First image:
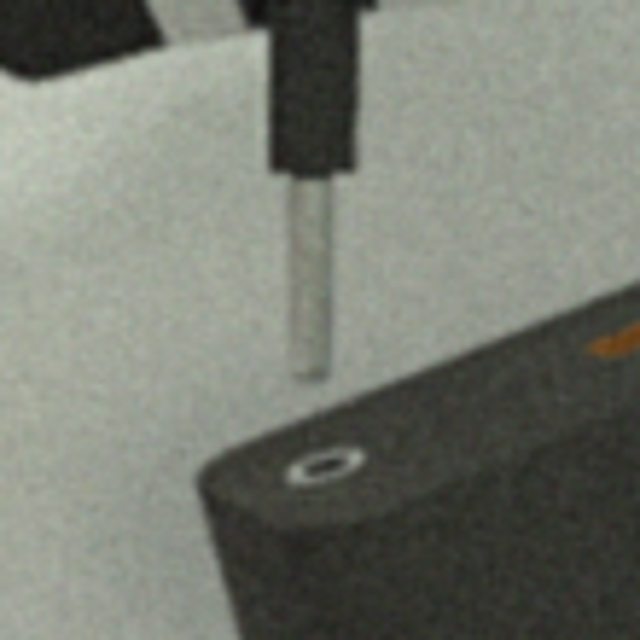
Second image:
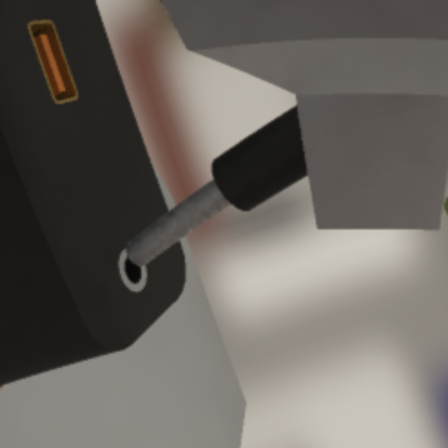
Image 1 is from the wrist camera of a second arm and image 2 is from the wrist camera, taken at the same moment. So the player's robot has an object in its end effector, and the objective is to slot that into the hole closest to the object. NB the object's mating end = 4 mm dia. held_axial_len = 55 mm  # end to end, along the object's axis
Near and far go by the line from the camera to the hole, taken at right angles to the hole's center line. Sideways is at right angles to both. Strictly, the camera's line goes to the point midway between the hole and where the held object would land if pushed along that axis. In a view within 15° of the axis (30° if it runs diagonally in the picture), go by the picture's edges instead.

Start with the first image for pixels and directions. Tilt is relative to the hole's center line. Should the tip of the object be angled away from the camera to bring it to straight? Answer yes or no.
yes

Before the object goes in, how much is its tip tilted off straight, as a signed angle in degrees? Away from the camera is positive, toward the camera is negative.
-7°

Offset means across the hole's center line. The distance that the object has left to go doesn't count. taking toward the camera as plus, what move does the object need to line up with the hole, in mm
+7 mm

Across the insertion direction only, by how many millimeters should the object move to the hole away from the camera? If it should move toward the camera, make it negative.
-7 mm

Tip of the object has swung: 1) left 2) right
1
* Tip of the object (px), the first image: (309, 379)
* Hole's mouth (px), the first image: (325, 466)
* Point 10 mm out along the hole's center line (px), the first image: (297, 358)
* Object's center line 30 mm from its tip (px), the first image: (314, 27)
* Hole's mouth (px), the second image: (132, 269)
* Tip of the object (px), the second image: (134, 255)
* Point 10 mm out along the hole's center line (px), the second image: (188, 252)
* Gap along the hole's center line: 6 mm
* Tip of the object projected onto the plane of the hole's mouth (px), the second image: (101, 266)
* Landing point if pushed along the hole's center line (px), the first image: (325, 439)

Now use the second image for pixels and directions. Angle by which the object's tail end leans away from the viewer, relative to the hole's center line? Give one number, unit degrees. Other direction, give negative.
-4

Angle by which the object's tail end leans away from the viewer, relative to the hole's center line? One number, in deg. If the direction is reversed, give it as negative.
-4
